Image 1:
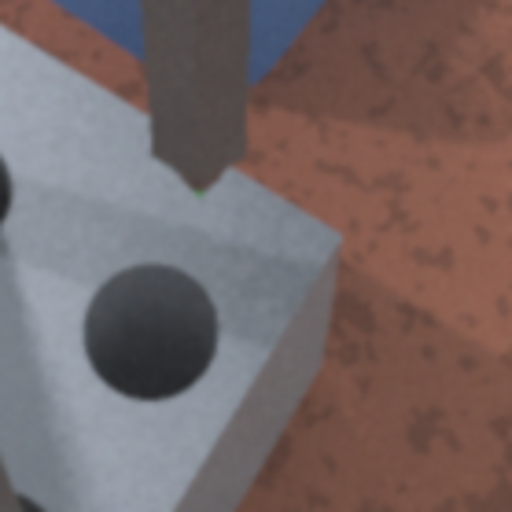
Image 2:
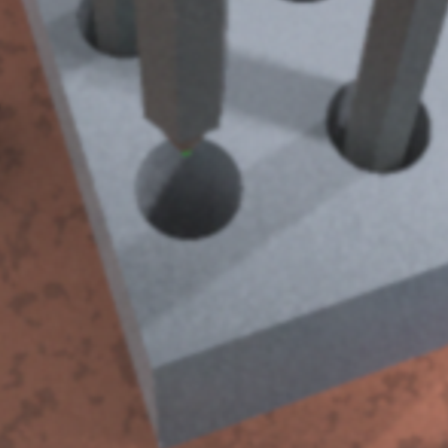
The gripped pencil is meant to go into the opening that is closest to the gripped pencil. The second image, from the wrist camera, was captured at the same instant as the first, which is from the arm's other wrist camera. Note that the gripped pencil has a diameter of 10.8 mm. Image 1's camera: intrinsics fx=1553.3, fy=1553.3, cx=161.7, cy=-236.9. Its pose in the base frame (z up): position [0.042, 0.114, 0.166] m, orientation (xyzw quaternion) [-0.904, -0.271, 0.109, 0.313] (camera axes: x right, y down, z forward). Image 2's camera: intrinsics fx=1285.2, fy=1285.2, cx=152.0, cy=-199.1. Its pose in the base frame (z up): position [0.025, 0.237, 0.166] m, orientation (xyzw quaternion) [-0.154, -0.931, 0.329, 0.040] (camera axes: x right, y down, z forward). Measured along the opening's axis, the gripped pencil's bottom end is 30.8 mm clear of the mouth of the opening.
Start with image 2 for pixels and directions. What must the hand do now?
Shift the gripped pencil 0.008 m away from the viewer. Then slide it straight in.
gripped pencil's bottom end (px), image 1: [200, 192]
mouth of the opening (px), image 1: [150, 330]
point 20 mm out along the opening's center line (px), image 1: [145, 269]
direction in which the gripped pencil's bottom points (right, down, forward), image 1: [0.03, 0.62, 0.78]
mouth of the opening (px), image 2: [188, 187]
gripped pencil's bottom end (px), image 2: [185, 151]
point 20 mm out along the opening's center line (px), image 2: [187, 131]
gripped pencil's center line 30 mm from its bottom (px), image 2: [183, 42]
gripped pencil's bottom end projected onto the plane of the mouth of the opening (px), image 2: [186, 236]
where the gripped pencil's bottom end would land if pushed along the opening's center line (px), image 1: [202, 294]

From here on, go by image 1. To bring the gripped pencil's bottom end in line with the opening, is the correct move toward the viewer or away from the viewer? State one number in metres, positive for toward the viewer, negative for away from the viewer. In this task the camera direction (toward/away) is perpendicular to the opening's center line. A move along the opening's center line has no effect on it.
0.004

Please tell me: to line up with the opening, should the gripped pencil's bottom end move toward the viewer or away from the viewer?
toward
